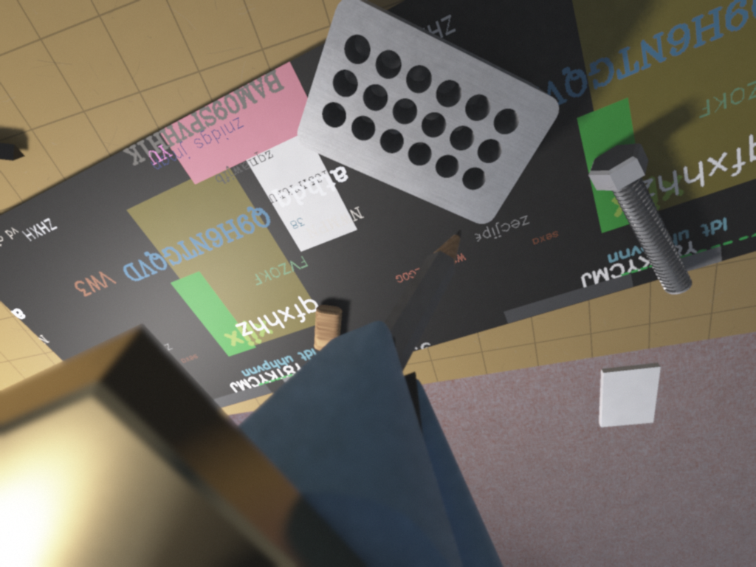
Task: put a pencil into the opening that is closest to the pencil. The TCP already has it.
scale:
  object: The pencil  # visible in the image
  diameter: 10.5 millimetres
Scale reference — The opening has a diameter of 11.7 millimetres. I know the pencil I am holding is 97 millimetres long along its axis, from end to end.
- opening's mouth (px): [447, 166]
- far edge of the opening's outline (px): [449, 177]
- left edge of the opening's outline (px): [435, 169]
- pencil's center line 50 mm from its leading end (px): [415, 307]
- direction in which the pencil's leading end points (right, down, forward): [0.40, -0.53, 0.75]
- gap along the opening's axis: 66.8 mm
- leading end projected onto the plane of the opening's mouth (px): [449, 173]
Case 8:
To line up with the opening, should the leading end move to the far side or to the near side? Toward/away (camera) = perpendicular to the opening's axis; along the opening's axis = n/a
near side
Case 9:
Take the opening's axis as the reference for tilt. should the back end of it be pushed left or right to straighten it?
right
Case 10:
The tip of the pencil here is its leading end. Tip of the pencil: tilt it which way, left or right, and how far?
19.1° to the left
